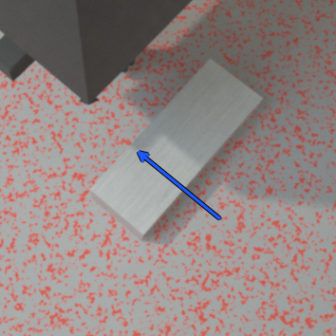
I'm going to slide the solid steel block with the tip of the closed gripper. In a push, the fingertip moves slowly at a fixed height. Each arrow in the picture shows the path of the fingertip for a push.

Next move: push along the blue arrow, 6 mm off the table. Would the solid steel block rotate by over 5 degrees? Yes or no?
Yes
